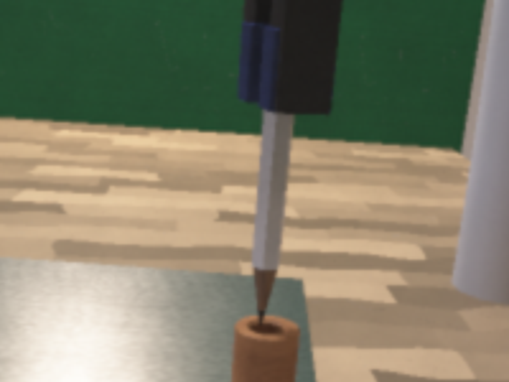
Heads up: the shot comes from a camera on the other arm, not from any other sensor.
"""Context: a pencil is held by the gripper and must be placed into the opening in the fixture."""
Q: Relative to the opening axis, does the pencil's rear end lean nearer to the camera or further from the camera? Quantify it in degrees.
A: 0°
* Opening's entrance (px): [267, 326]
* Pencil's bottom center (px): [260, 323]
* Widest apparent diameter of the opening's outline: 36 px
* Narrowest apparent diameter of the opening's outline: 13 px
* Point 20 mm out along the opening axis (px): [272, 269]
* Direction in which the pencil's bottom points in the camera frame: [-0.10, 0.92, 0.37]
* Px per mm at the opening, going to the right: 3.0
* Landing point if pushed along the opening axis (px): [260, 327]
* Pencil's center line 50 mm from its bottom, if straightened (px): [272, 172]
